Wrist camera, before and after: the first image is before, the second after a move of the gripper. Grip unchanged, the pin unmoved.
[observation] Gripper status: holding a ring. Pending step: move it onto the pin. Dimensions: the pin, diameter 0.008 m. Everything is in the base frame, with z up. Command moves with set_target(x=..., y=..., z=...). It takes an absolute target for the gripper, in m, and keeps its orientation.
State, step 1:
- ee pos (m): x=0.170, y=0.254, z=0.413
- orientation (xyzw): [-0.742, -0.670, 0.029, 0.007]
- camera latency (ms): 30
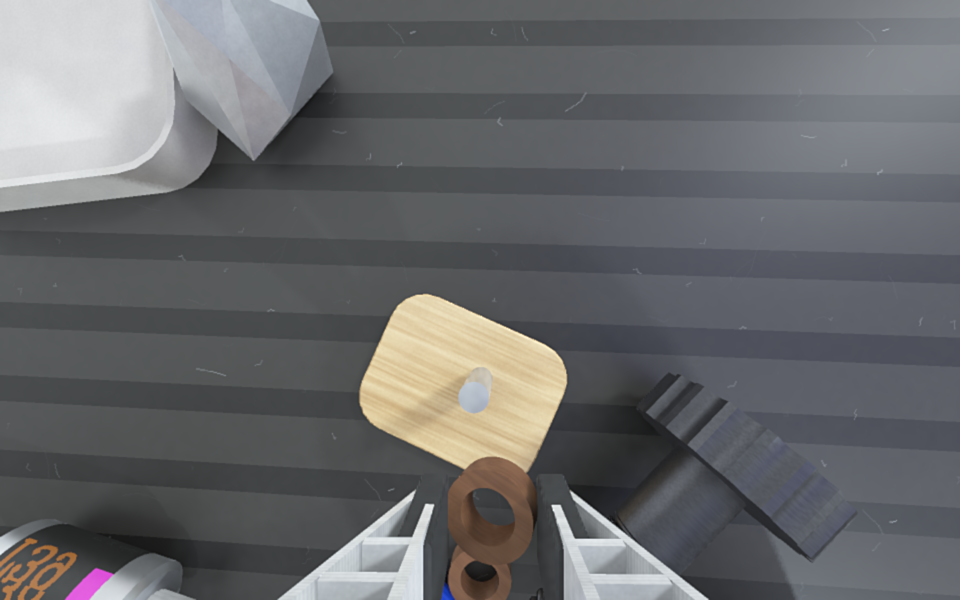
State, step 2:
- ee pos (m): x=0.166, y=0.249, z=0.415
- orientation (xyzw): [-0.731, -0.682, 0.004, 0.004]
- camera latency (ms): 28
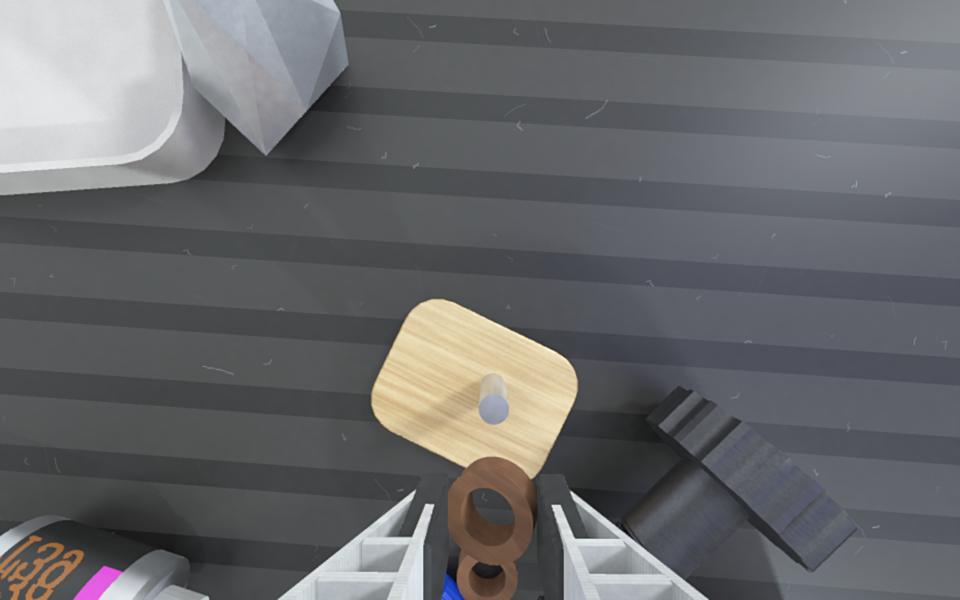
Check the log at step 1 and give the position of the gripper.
x=0.170, y=0.254, z=0.413
